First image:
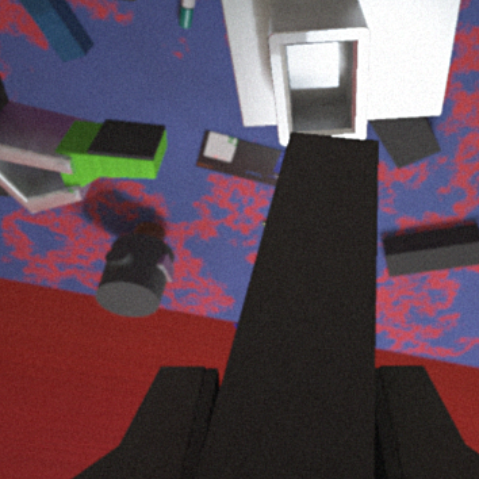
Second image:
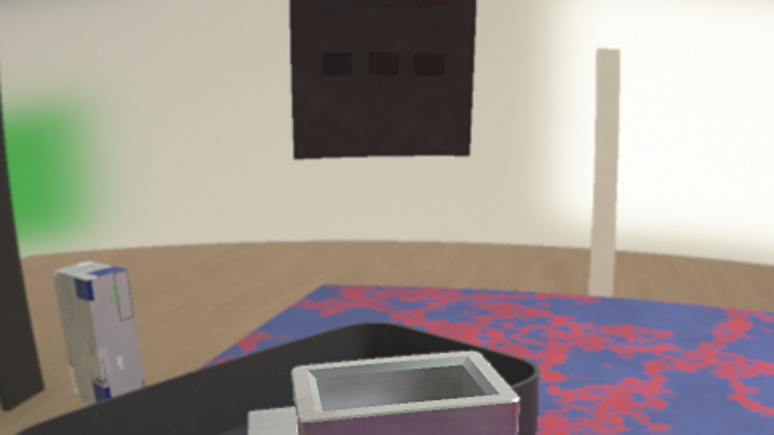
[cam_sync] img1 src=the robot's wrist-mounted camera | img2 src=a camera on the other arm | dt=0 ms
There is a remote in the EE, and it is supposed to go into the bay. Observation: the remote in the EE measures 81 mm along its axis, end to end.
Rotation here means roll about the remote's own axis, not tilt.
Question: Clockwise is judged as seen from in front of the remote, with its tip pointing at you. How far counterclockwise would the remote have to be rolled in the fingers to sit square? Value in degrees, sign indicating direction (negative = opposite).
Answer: 0
